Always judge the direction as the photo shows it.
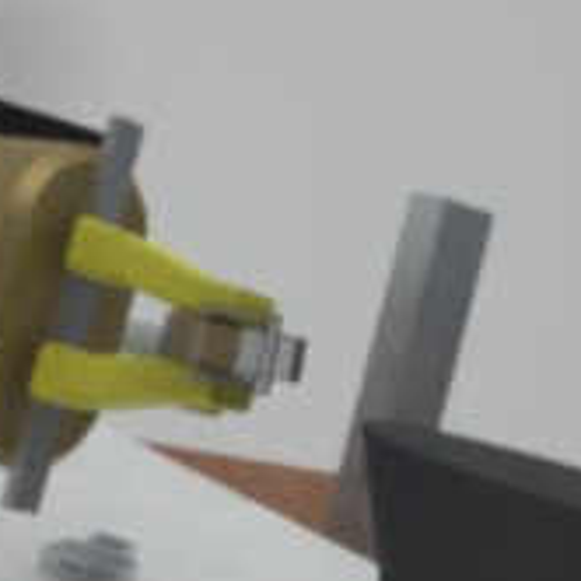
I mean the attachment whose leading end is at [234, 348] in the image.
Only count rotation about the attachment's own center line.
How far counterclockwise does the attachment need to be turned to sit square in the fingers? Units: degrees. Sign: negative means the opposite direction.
-4
